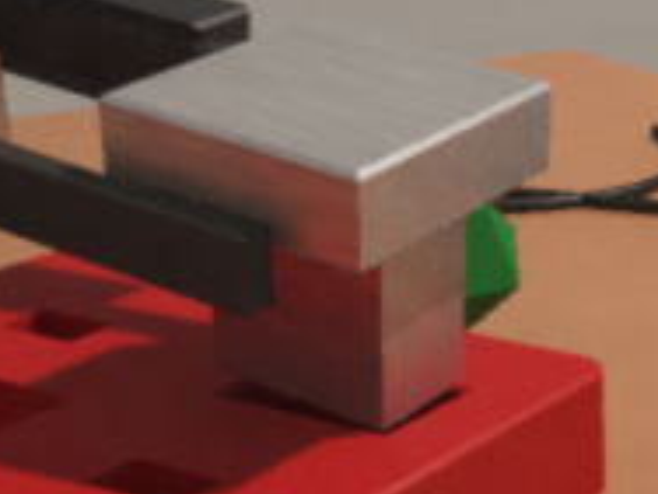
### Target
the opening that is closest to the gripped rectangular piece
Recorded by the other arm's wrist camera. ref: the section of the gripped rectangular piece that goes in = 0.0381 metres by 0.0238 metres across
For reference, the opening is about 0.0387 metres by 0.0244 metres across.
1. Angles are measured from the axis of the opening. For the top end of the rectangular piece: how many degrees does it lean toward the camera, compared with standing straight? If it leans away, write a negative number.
+9°
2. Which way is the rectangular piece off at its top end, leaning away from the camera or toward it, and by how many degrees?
Toward the camera, 9°
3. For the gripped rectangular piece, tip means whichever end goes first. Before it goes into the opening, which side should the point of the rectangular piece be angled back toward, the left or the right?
It should be angled back toward the right.
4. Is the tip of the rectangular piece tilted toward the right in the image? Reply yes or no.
no
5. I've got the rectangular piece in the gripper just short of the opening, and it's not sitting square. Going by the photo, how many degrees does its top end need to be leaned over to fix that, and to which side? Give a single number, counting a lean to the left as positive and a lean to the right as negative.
2°
